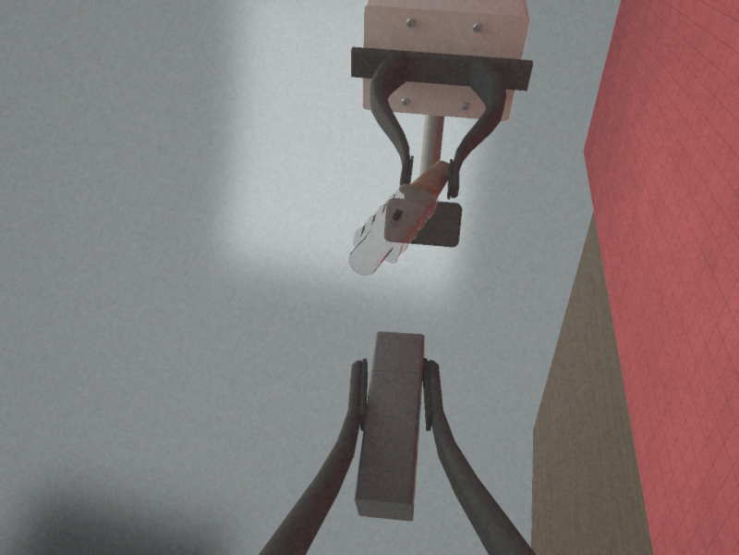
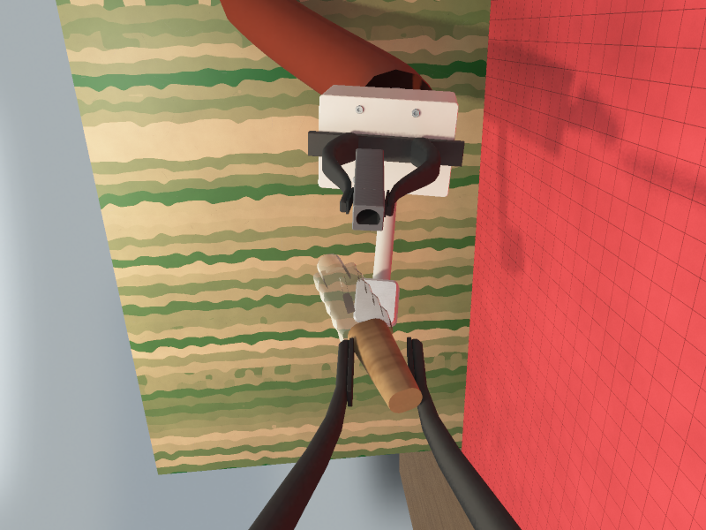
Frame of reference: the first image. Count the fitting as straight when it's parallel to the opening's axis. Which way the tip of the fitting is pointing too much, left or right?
It points too much to the left.
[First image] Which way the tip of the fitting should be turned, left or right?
It should be turned to the right.
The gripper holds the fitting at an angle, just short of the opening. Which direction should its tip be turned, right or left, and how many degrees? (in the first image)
Right, 18 degrees
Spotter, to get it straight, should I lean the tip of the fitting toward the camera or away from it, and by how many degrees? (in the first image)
Away from the camera, 18°
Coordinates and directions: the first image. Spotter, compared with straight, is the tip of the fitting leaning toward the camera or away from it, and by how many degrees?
Toward the camera, 18°
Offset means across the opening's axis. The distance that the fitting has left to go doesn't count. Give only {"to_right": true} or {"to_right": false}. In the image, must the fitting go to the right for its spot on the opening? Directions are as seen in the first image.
{"to_right": true}
